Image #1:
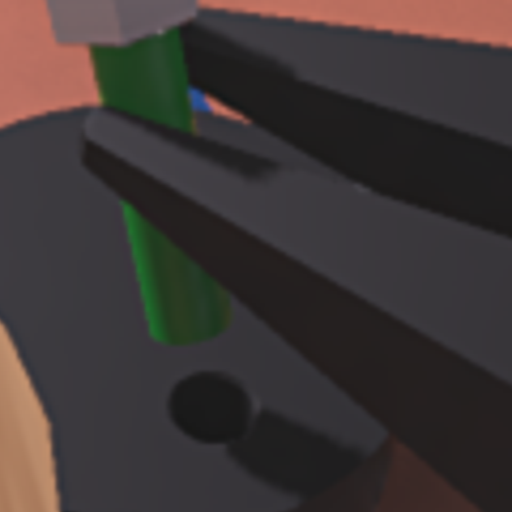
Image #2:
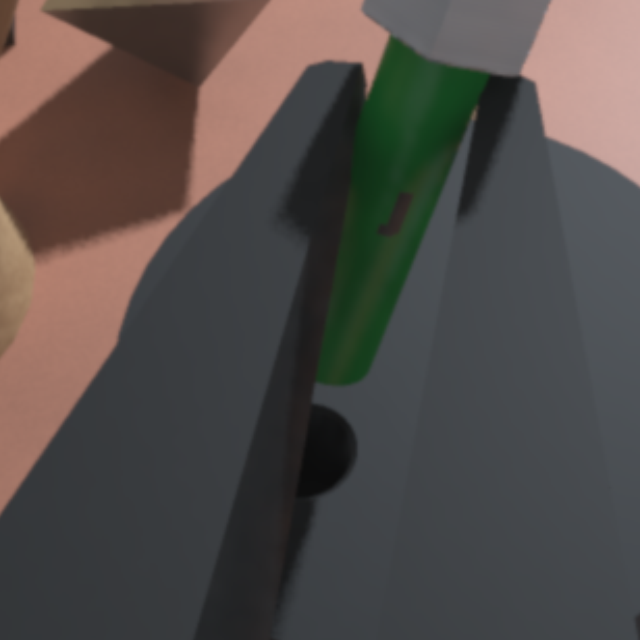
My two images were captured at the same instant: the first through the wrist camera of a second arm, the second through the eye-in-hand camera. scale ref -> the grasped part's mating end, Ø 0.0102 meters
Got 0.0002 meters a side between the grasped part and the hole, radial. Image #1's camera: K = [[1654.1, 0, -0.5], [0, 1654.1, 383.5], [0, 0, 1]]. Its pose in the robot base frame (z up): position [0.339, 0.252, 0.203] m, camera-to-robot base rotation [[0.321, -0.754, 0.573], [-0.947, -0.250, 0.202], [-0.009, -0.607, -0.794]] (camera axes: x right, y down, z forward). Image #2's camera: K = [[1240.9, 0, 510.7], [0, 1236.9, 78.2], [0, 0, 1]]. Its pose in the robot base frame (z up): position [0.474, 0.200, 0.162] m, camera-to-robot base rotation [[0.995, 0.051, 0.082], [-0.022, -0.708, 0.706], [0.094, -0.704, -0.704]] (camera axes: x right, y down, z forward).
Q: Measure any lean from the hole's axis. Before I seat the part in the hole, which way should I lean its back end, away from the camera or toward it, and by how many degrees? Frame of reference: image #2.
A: Toward the camera, by 18 degrees.
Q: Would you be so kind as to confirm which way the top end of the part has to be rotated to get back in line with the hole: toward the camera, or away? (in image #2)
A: Toward
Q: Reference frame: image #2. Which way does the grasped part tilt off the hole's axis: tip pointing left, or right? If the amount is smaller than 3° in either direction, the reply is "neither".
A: Left
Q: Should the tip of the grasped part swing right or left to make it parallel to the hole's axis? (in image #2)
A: Right
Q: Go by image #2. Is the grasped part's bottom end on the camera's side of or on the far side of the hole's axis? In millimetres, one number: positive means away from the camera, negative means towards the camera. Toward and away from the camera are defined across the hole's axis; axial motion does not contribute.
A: 4
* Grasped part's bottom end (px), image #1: (191, 323)
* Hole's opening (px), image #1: (213, 407)
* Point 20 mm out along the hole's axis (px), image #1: (229, 305)
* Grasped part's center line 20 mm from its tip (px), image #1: (161, 175)
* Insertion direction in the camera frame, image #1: [0.01, 0.61, 0.79]
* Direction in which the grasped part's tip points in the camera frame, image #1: [0.23, 0.84, 0.49]
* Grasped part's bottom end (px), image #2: (325, 353)
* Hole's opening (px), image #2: (303, 450)
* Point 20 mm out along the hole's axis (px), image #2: (299, 351)
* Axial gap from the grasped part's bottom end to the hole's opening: 13 mm
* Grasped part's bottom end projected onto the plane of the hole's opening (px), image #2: (326, 414)
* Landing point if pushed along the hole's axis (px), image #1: (183, 386)
